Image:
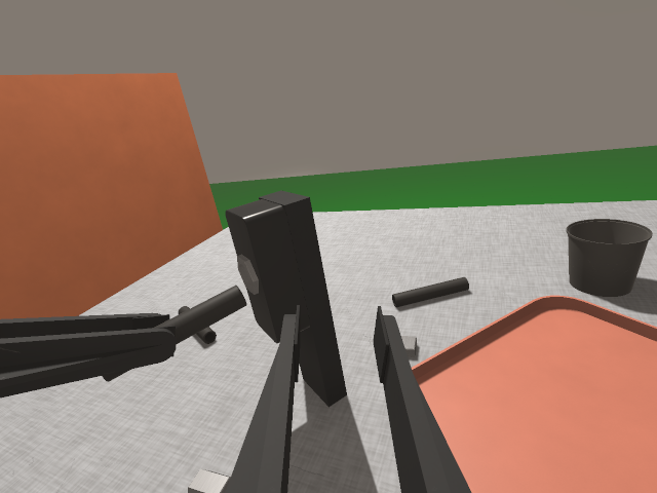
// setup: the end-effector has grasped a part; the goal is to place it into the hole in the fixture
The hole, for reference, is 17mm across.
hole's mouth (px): (245, 275)
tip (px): (241, 295)
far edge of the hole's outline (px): (242, 276)
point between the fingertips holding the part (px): (171, 334)
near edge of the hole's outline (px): (247, 274)
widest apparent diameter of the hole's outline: 24 px
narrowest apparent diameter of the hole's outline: 6 px
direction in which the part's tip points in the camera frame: [0.80, -0.42, 0.42]
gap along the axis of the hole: 8.7 mm
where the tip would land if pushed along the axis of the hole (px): (252, 290)
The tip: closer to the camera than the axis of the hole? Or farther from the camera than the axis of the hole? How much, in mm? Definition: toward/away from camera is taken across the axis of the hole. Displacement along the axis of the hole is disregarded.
Hard to tell from this view: somewhere between 14.0 mm closer and 1.0 mm closer. I'd look again from closer, or from another side.
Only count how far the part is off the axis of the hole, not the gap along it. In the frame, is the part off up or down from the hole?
down
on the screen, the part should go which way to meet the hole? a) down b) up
b
